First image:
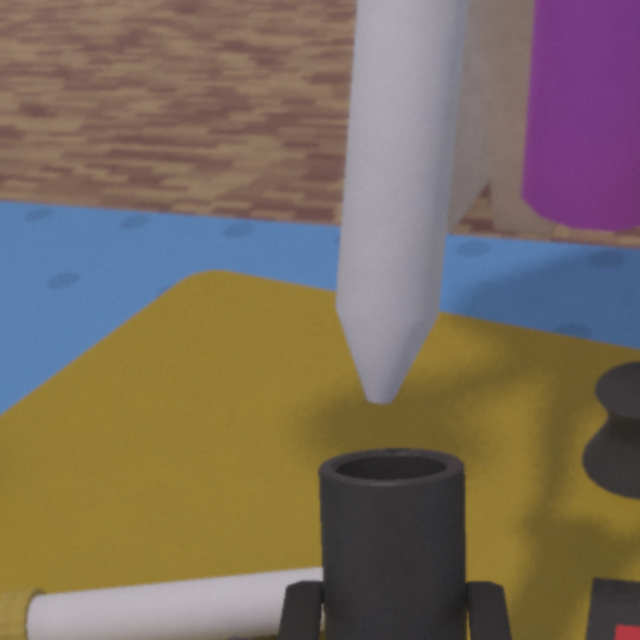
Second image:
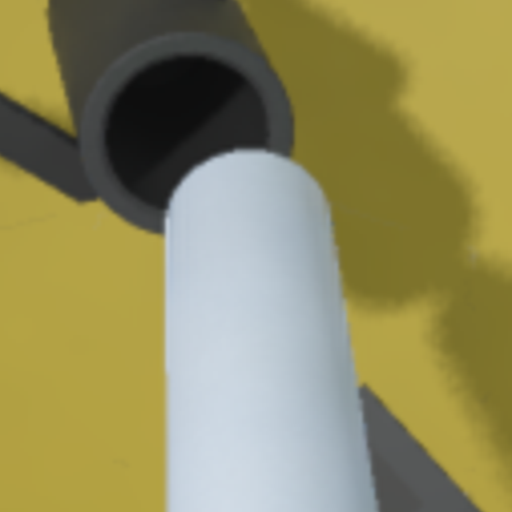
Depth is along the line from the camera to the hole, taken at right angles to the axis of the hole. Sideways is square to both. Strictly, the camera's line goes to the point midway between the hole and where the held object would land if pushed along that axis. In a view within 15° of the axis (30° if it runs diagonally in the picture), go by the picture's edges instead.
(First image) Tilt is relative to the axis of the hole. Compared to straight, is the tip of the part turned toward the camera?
No
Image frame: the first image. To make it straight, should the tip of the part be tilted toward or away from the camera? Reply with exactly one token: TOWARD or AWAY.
TOWARD
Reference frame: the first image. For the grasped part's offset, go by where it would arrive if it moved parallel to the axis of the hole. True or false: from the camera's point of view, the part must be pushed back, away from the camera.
False
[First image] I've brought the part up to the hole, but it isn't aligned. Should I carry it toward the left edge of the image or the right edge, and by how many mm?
The right edge, 2 mm
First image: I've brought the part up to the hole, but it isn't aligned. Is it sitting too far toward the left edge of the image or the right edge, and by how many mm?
The left edge, 2 mm
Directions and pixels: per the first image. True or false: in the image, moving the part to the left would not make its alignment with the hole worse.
False
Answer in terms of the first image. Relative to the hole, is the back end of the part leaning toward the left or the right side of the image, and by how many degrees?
Toward the right side, 6 degrees
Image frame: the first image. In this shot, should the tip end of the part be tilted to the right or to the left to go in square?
It should be tilted to the right.
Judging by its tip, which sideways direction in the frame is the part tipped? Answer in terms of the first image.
Left
